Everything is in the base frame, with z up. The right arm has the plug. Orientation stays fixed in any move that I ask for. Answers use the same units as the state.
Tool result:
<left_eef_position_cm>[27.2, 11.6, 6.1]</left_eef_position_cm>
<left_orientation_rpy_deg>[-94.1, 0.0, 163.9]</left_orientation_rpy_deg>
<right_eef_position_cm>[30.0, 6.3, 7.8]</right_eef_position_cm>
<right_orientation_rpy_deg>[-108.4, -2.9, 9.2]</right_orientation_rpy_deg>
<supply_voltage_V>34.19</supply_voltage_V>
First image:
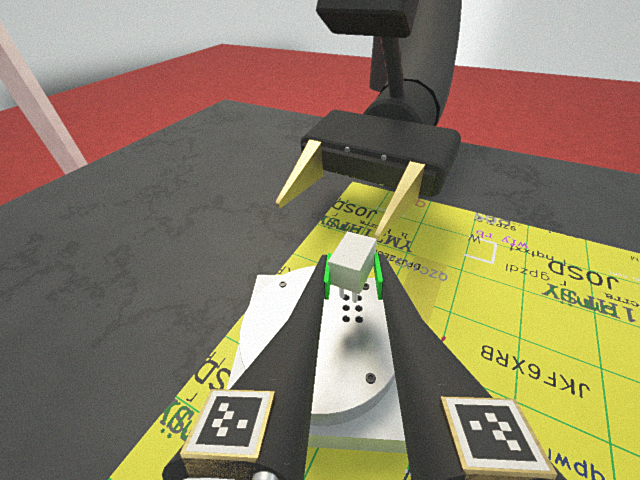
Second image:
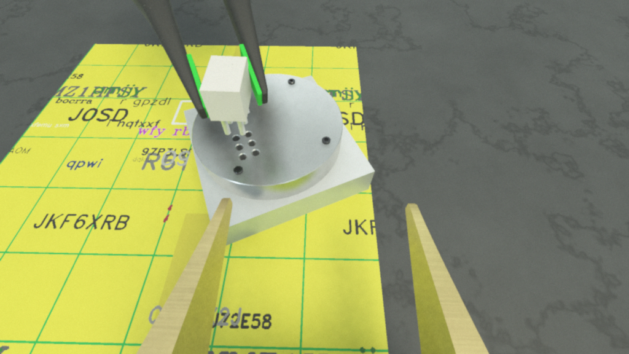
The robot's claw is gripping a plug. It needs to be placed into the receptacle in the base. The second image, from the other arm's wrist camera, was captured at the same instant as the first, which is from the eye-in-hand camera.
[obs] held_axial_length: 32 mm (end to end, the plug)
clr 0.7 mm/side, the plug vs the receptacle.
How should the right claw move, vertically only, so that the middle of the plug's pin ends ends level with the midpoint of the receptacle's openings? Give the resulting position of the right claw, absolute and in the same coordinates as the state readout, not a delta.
[30.0, 6.3, 5.8]

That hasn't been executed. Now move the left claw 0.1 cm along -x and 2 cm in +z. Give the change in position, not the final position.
[-0.1, 0.0, 2.0]
